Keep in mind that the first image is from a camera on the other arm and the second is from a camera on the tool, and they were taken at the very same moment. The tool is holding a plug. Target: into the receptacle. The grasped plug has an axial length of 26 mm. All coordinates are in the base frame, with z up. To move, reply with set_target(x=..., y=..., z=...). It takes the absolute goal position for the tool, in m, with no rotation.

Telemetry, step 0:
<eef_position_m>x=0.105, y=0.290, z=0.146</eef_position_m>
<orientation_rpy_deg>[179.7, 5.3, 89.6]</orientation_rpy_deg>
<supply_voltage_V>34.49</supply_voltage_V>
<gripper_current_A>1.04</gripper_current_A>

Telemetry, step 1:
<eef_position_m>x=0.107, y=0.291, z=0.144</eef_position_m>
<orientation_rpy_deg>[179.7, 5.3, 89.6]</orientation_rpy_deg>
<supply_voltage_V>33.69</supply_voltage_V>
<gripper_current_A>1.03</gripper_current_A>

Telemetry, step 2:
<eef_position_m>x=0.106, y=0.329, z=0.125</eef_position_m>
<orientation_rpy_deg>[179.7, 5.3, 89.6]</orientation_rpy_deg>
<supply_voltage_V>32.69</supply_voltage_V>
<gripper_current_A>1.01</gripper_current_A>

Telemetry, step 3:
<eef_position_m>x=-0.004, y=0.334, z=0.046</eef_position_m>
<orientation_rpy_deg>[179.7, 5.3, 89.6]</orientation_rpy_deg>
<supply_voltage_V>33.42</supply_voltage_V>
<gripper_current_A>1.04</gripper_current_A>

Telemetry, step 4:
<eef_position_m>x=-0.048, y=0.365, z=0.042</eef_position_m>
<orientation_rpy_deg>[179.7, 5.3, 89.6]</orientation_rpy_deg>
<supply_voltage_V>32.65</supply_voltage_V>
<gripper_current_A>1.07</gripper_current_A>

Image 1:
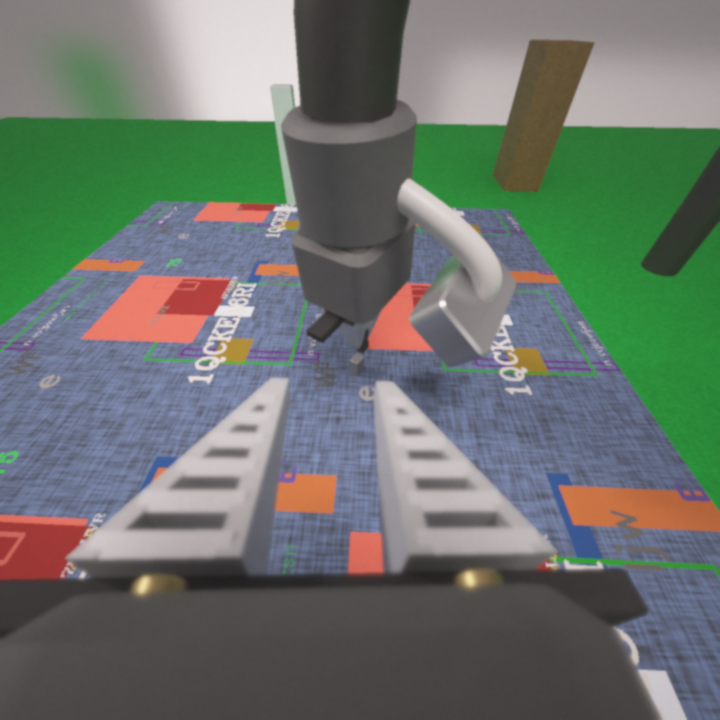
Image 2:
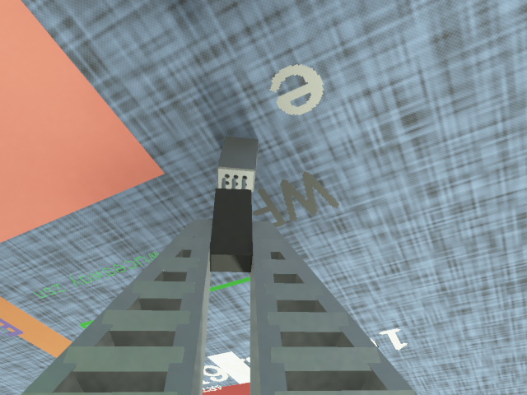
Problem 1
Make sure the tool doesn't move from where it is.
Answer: set_target(x=-0.048, y=0.365, z=0.042)
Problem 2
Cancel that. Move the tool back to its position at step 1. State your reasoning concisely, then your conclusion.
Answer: Now at x=-0.048, y=0.365, z=0.042
Move by x=0.155, y=-0.074, z=0.102
x: -0.048 + 0.155 = 0.107
y: 0.365 - 0.074 = 0.291
z: 0.042 + 0.102 = 0.144
So: set_target(x=0.107, y=0.291, z=0.144)
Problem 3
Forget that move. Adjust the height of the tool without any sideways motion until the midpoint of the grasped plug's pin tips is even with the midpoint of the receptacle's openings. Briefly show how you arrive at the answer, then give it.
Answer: Now at x=-0.048, y=0.365, z=0.042
Move by x=0.000, y=0.000, z=-0.009
x: -0.048 + 0.000 = -0.048
y: 0.365 + 0.000 = 0.365
z: 0.042 - 0.009 = 0.033
So: set_target(x=-0.048, y=0.365, z=0.033)
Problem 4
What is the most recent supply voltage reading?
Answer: 32.65 V
